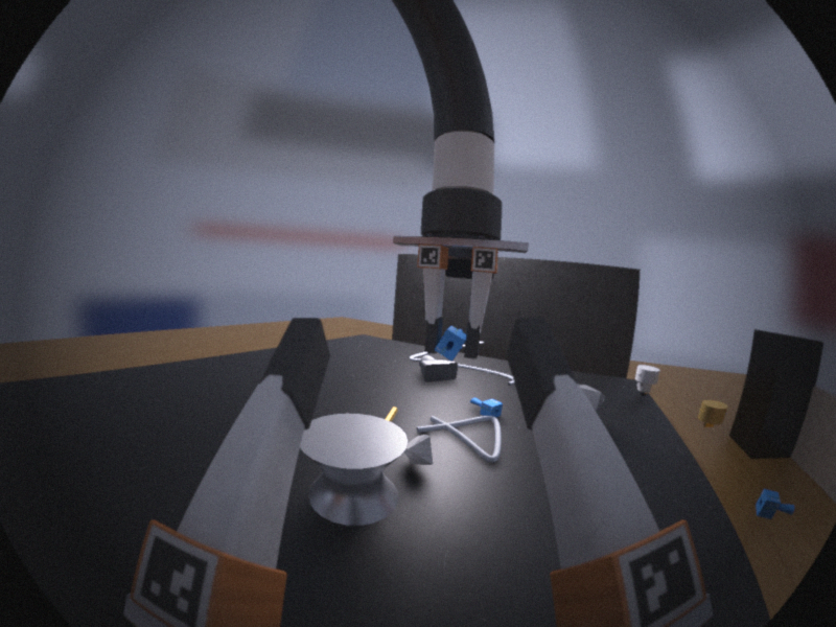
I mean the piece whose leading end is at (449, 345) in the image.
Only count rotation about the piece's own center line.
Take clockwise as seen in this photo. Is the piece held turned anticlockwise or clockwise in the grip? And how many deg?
Clockwise, 26 deg
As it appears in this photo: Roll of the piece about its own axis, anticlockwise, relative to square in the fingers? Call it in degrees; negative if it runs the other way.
-26
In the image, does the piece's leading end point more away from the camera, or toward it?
Toward
